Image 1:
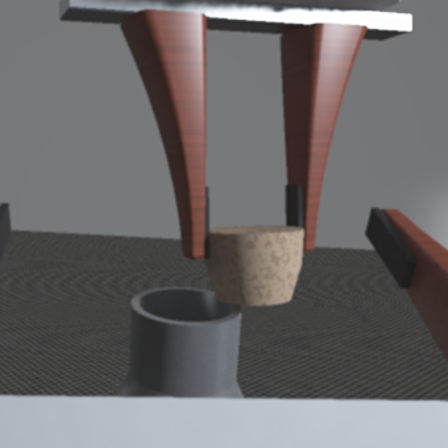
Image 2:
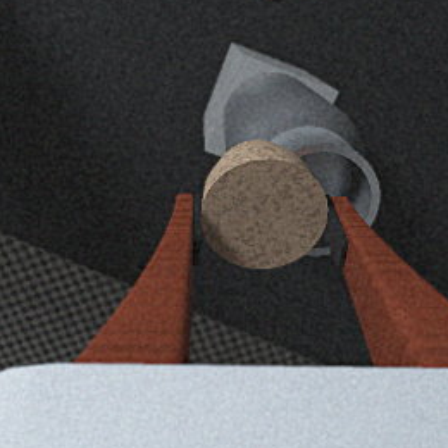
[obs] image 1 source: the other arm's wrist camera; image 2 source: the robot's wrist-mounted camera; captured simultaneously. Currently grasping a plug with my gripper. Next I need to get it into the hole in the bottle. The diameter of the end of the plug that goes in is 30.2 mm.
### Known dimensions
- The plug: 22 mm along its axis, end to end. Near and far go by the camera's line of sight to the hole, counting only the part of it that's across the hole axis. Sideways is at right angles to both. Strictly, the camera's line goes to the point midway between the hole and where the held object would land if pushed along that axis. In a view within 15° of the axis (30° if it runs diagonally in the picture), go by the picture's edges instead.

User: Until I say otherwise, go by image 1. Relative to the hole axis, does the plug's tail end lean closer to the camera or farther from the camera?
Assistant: Farther
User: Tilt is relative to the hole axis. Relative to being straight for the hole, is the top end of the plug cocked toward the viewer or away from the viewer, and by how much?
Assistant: Away from the viewer, 8°
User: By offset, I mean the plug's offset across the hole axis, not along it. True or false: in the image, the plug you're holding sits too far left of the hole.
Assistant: False
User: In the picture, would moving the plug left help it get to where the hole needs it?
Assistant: Yes
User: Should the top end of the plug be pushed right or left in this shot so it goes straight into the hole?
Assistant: Right.
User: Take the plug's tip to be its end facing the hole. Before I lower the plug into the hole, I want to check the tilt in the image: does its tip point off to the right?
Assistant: Yes
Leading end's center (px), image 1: x=253, y=298
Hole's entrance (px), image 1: x=185, y=304
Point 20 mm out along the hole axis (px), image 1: x=188, y=245
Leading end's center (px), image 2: x=255, y=177
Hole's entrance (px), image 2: x=319, y=201
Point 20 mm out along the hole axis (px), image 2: x=335, y=227
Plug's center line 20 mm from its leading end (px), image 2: x=263, y=212
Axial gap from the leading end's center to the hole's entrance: 3.4 mm
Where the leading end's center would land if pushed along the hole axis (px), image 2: x=254, y=174
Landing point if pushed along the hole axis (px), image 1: x=252, y=308
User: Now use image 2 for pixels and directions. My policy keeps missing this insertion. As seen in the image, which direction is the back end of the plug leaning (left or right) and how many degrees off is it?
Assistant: Left, 4 degrees
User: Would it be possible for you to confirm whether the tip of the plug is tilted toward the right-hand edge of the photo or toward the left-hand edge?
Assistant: It is tilted toward the right-hand edge.
